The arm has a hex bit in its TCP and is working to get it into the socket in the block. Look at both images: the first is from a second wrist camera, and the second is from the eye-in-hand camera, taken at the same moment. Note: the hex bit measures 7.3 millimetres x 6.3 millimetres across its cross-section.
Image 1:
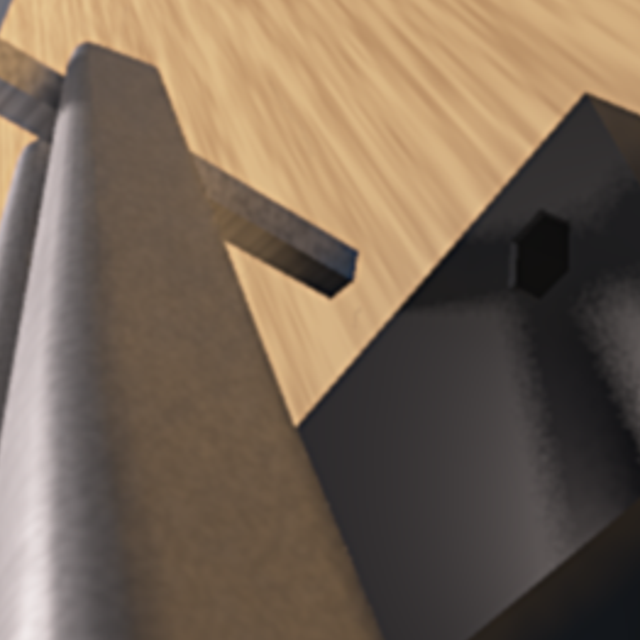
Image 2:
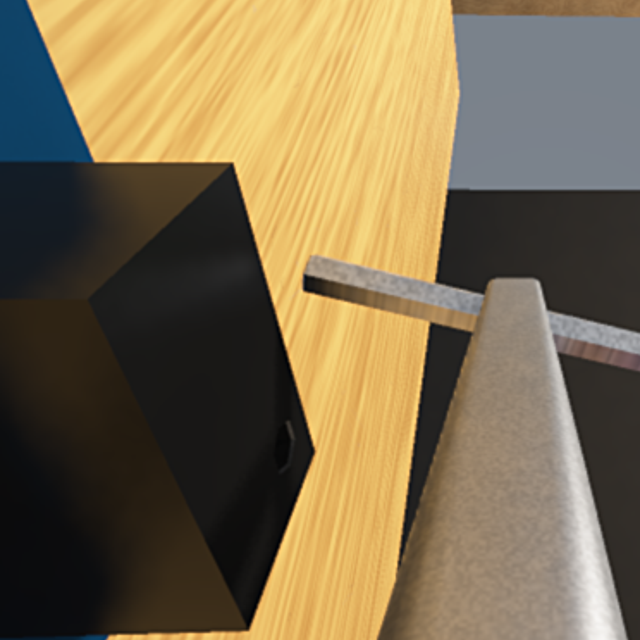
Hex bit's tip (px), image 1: (338, 271)
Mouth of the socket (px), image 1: (538, 255)
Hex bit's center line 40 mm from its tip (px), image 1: (55, 108)
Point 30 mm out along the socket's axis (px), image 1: (246, 149)
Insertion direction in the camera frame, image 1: [0.90, 0.33, 0.28]
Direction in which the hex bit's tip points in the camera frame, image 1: [0.76, 0.47, 0.45]
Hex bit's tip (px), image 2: (308, 272)
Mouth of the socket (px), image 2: (284, 446)
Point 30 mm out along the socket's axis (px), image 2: (464, 443)
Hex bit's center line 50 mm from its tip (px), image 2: (588, 339)
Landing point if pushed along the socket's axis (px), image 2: (287, 272)
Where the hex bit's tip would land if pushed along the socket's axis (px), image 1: (365, 280)
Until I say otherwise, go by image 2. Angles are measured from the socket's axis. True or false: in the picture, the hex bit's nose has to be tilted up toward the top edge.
False
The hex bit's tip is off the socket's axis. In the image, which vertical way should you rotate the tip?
Down
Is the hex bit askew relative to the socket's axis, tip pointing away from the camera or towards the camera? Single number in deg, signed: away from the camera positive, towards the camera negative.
-6
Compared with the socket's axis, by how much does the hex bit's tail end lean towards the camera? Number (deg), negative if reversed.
-6
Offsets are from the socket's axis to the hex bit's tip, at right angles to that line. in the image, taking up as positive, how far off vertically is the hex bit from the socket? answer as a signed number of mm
+29 mm
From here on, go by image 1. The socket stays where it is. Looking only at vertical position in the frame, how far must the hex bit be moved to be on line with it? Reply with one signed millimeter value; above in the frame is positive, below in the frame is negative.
+8 mm
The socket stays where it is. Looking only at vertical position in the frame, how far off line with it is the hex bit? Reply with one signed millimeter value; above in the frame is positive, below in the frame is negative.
-8 mm
